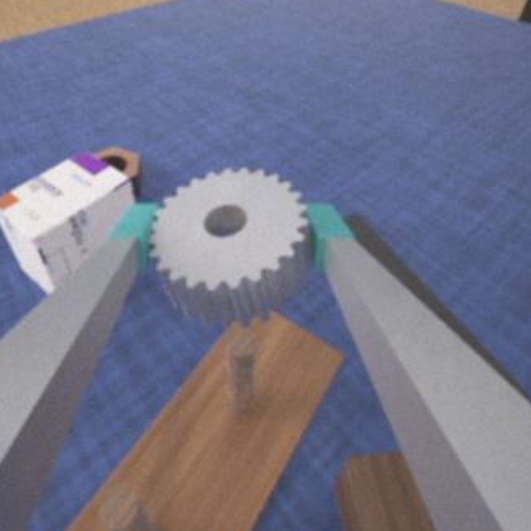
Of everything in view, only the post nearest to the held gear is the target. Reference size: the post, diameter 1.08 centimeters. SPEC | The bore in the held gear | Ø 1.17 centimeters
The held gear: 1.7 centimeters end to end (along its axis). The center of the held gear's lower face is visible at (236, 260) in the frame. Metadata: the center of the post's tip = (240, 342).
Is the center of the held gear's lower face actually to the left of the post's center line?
yes

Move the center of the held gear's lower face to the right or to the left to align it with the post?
right

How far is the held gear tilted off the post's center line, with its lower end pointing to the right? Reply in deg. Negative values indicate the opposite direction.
11

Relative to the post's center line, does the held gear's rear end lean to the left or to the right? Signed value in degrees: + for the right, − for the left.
-11

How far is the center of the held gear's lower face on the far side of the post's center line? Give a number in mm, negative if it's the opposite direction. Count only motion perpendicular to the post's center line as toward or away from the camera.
-3.2

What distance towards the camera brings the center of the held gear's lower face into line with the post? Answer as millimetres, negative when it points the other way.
-3.2

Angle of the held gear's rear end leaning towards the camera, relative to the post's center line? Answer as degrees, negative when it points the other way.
0
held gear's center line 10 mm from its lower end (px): (230, 237)
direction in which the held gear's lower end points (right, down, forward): [0.19, 0.77, 0.62]
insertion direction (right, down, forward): [0.00, 0.78, 0.63]
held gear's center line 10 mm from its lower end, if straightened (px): (237, 237)
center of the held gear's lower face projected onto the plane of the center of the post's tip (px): (235, 350)
